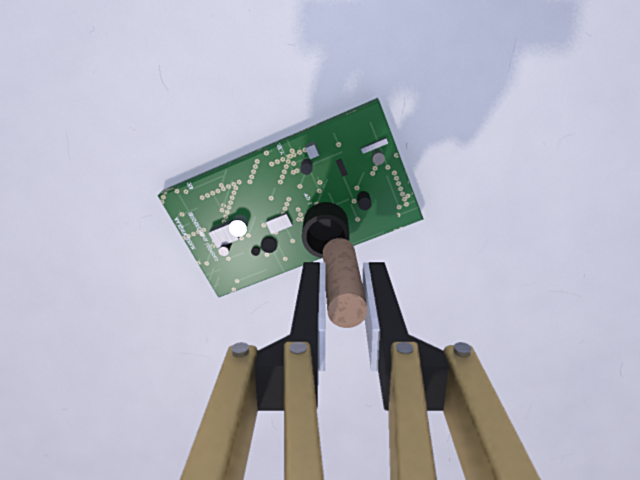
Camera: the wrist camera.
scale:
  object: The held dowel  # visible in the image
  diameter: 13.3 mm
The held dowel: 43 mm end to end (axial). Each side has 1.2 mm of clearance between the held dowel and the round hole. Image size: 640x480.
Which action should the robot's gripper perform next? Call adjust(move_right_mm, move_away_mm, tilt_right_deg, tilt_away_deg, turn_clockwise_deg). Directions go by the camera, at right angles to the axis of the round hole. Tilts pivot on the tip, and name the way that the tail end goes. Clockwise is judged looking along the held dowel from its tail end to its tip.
adjust(-5.3, -6.7, -2, 0, 0)
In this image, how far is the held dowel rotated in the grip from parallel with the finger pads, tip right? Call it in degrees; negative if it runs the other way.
-2
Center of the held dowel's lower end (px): (339, 253)
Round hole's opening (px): (325, 237)
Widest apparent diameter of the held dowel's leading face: 32 px
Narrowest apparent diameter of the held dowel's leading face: 29 px
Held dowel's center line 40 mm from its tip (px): (346, 306)
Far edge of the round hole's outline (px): (326, 254)
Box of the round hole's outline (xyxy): [306, 219, 345, 254]
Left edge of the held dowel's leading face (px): (322, 253)
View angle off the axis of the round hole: 24°
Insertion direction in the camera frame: [0.00, -0.40, 0.92]
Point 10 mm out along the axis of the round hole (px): (325, 247)
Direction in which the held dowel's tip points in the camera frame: [-0.04, -0.40, 0.91]
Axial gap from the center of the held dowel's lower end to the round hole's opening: 1 mm
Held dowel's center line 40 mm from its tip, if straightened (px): (341, 306)
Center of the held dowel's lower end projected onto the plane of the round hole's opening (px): (338, 251)
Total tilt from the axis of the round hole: 2°
